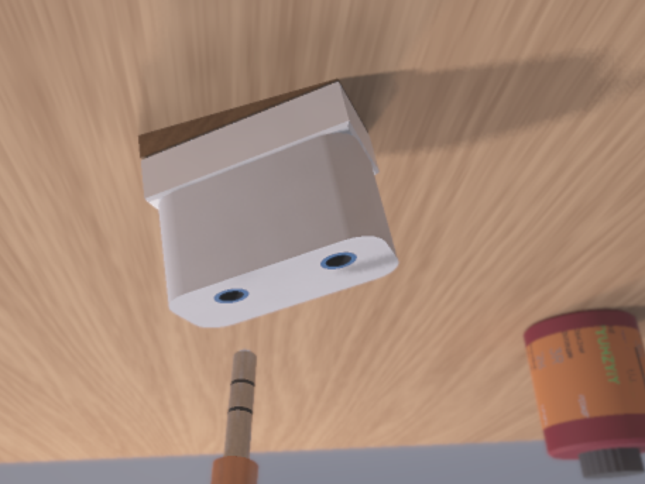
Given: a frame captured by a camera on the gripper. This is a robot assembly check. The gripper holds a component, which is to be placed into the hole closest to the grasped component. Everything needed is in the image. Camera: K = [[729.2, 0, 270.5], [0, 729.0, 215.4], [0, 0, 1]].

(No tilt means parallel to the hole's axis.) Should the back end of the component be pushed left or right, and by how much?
Right, 12.3°

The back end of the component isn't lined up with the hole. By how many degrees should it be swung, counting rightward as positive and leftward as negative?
+12.3°

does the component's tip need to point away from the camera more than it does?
no

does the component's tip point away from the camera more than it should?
yes

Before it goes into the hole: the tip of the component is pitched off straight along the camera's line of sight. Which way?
Away from the lens

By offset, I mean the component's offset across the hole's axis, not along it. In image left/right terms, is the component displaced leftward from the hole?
No

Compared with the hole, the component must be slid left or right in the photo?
Left
